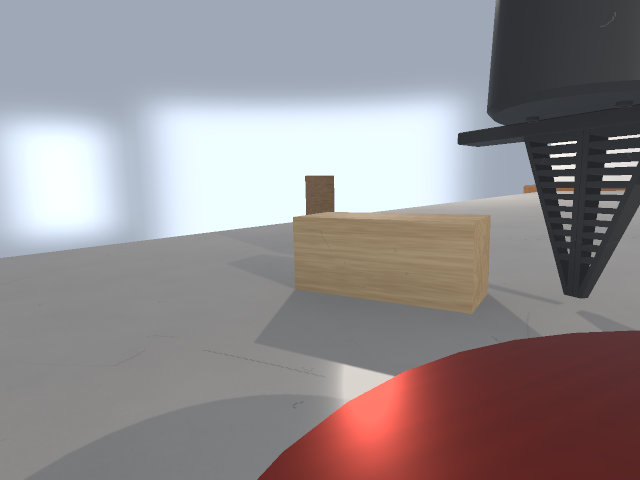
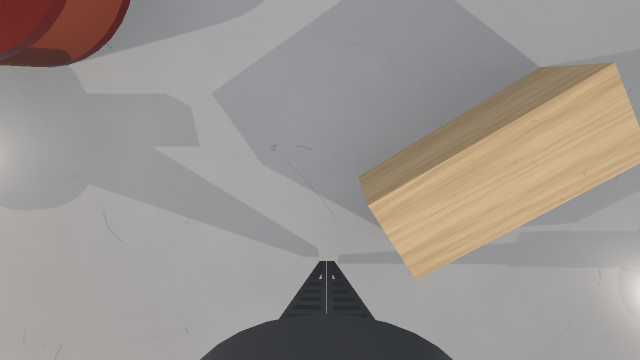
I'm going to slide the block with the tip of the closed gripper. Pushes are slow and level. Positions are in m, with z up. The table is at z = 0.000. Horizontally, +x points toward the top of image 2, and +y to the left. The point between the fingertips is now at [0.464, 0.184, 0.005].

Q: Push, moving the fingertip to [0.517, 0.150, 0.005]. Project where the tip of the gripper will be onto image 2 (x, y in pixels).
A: [408, 155]

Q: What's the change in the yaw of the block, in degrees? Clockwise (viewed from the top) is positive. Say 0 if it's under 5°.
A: 14

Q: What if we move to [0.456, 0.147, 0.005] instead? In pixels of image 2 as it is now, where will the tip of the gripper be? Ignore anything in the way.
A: [406, 281]

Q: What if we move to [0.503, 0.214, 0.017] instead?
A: [251, 195]

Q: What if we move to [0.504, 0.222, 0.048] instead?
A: [204, 225]
